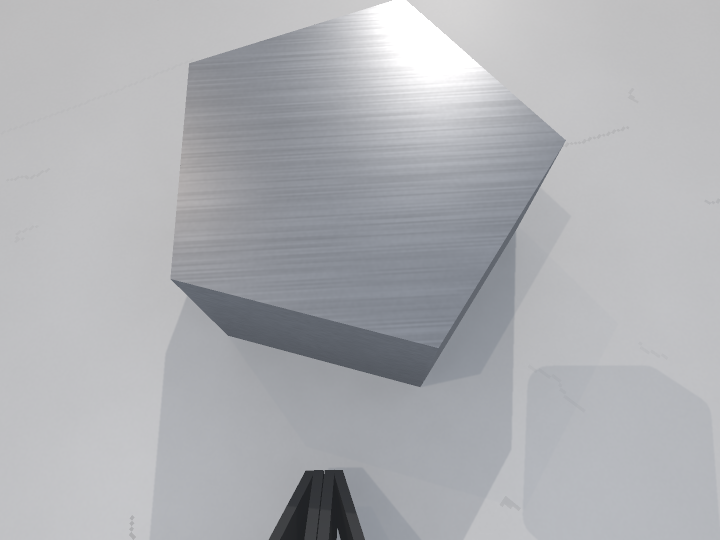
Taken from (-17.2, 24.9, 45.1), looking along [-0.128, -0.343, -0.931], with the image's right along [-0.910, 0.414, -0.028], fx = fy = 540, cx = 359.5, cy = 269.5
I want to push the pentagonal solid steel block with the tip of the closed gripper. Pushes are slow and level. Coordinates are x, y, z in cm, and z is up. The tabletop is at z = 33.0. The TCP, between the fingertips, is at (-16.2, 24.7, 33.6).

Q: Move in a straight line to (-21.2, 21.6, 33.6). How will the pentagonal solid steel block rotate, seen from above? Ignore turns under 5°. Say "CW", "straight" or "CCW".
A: CCW

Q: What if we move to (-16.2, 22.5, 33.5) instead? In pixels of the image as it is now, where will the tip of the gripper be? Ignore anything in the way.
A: (284, 392)

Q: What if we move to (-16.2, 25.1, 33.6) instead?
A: (334, 517)

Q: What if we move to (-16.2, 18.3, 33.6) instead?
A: (222, 231)

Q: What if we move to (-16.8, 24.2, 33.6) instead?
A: (345, 459)
